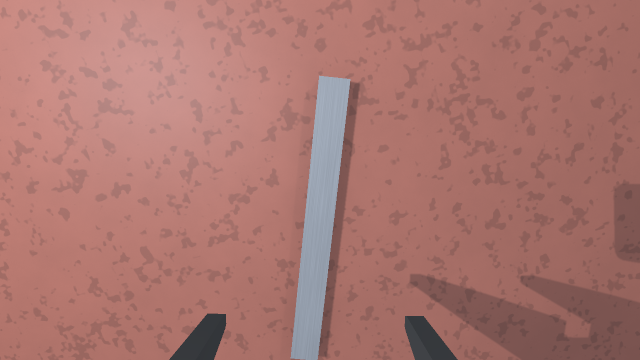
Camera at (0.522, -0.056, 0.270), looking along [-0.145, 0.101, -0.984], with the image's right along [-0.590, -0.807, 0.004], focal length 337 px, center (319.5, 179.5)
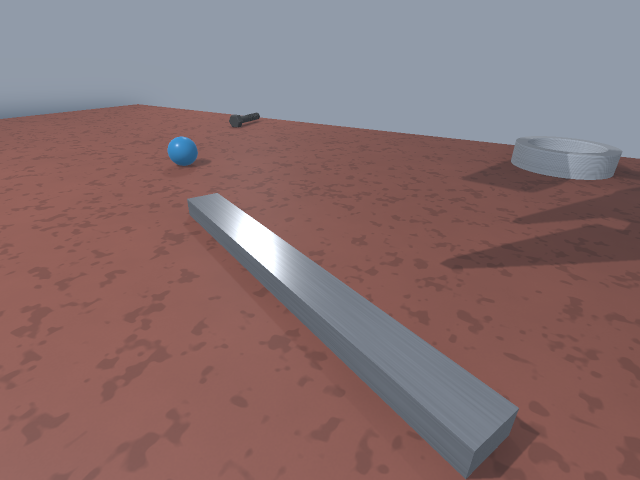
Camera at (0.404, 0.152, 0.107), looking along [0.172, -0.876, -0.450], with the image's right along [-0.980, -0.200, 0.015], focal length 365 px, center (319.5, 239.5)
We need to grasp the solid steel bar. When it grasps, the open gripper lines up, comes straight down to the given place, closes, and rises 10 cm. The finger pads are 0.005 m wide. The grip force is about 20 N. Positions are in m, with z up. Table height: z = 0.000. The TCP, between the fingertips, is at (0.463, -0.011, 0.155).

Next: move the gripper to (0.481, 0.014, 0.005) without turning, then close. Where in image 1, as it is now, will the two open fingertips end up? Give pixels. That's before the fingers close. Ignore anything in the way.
(238, 212) and (320, 213)

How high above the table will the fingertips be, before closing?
0.005 m

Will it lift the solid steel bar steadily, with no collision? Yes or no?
No

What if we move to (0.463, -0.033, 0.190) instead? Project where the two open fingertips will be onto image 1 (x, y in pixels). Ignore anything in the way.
(253, 350) and (503, 353)

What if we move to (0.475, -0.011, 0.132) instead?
(223, 267) and (376, 269)

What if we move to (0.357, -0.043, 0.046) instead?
(392, 316) and (483, 317)

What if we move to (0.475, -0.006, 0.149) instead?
(202, 294) and (373, 296)

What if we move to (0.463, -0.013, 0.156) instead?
(229, 316) and (409, 318)

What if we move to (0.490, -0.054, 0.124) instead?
(282, 181) and (433, 183)

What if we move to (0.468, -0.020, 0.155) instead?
(236, 298) and (417, 300)
